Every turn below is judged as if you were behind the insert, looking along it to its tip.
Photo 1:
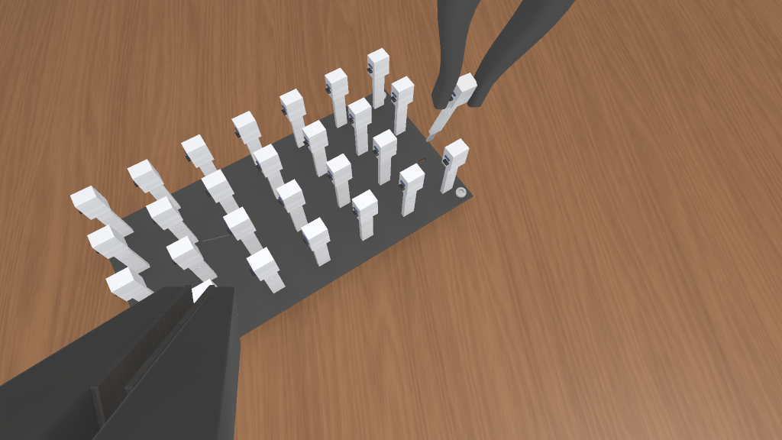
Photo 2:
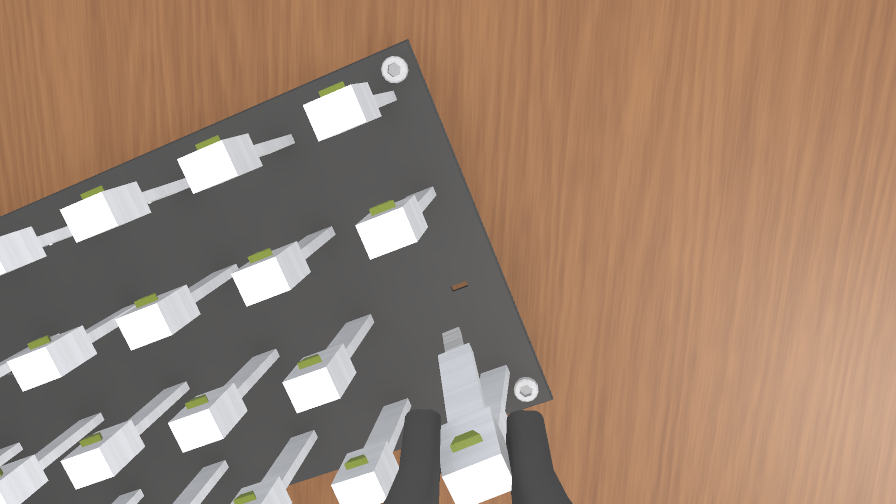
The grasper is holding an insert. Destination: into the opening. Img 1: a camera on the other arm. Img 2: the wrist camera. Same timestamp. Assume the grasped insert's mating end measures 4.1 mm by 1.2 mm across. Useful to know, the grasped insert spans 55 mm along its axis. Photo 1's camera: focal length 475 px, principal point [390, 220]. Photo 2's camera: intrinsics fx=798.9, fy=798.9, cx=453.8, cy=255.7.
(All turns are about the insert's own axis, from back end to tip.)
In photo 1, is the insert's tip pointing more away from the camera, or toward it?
Away
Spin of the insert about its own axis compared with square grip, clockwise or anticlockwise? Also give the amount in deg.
23° anticlockwise
